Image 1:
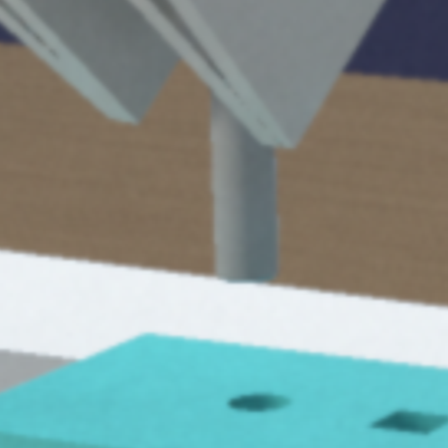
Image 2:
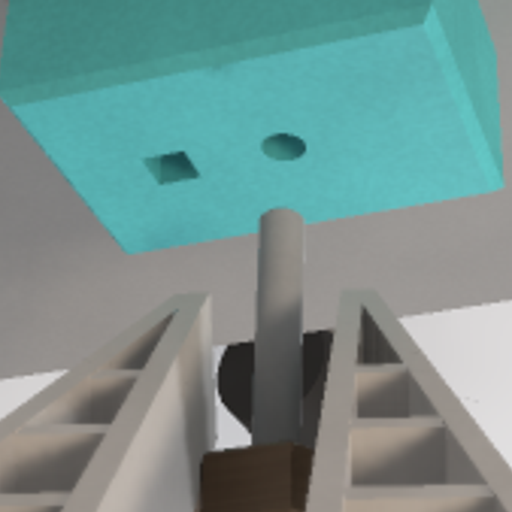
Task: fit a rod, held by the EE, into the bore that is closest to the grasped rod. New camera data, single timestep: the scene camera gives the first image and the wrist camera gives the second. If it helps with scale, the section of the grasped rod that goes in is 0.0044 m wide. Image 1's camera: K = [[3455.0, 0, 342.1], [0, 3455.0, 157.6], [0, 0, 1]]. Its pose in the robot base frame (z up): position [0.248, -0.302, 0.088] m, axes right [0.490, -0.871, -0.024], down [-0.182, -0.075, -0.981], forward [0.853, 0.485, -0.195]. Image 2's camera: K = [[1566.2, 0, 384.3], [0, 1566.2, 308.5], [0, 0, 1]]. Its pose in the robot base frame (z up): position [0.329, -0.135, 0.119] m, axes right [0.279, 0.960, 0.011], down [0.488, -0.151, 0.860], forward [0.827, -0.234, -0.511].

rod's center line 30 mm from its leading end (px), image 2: (274, 498)
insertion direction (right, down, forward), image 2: [-0.01, -0.86, 0.51]
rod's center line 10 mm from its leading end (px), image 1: (243, 138)
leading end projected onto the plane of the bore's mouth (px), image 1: (251, 404)
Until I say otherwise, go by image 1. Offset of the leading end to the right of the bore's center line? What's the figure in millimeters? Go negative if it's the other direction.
-1
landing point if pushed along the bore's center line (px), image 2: (284, 143)
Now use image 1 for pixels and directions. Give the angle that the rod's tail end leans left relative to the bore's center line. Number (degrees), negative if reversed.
0
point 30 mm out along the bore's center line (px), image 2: (276, 409)
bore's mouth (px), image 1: (259, 402)
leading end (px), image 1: (247, 278)
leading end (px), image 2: (281, 218)
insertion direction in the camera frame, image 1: [0.02, 0.98, 0.19]
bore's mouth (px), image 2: (283, 147)
